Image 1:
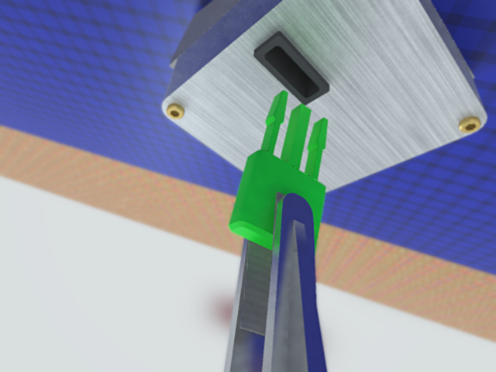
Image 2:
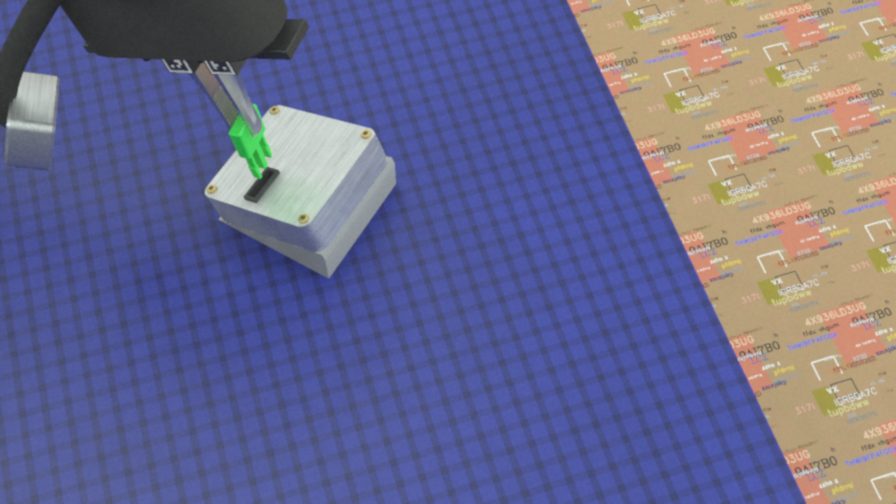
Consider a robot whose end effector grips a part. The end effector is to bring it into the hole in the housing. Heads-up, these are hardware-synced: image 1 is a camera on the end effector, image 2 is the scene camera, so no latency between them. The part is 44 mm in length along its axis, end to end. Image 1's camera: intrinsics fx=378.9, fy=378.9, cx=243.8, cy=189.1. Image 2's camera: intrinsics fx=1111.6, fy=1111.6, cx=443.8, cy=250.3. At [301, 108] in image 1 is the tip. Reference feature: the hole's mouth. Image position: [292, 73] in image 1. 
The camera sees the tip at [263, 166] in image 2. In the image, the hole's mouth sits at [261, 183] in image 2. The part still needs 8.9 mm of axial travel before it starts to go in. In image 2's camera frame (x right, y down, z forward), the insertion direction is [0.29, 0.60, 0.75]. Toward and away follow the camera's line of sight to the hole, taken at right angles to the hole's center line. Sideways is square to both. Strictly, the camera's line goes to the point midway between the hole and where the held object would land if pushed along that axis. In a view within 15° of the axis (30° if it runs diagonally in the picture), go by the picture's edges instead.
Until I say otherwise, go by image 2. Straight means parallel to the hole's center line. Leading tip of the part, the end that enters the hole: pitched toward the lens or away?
Away
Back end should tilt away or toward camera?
away
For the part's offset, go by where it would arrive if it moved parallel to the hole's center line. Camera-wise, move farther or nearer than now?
Nearer
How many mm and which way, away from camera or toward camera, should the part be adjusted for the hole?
1.9 mm toward the camera.
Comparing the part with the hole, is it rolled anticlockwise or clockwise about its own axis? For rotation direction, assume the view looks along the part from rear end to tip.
anticlockwise
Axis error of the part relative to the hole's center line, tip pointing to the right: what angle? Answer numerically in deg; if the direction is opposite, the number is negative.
-5
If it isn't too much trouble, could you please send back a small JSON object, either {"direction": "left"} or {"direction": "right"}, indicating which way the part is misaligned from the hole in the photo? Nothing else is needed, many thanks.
{"direction": "right"}
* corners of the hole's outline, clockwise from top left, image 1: [262, 56], [278, 44], [321, 89], [305, 99]
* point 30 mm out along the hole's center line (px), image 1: [289, 147]
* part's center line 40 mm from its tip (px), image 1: [275, 229]
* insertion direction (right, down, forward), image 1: [0.10, -0.81, 0.58]
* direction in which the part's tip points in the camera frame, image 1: [0.24, -0.86, 0.45]
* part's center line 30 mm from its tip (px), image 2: [249, 134]
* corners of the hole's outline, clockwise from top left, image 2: [267, 169], [274, 171], [254, 197], [247, 195]
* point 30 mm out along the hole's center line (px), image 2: [239, 149]
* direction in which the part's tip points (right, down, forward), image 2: [0.13, 0.54, 0.83]
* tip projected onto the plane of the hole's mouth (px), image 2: [269, 176]
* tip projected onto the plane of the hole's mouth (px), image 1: [302, 89]
